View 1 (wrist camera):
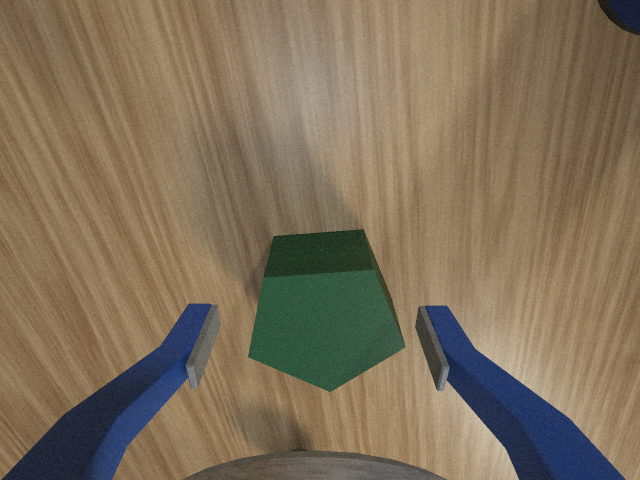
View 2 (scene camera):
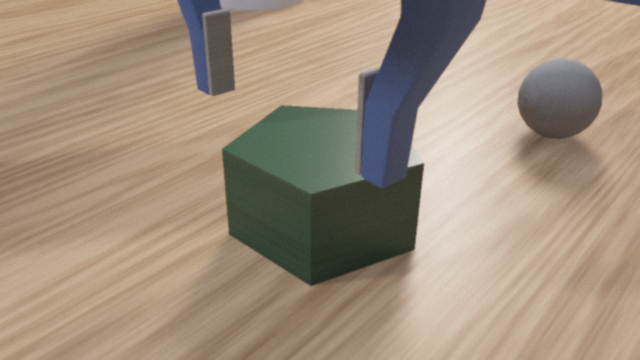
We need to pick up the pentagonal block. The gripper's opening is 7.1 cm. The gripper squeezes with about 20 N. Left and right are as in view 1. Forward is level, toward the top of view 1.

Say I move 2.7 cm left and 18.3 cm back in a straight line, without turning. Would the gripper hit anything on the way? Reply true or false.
false
